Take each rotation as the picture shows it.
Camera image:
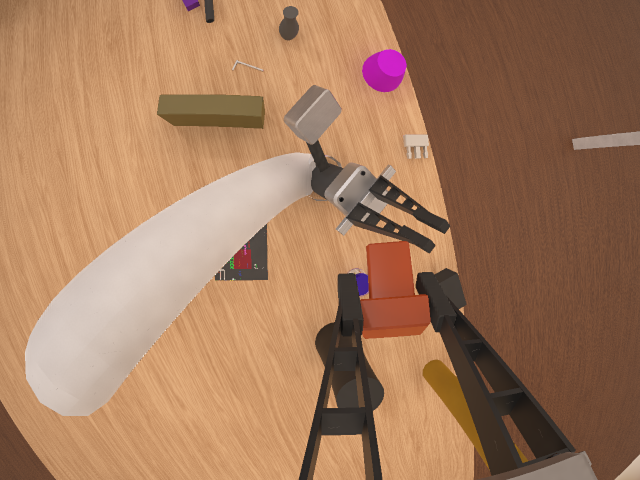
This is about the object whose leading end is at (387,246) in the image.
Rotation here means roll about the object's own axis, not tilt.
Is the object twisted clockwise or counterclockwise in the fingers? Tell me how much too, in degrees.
10° counterclockwise

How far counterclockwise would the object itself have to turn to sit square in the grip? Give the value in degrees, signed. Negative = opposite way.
-10
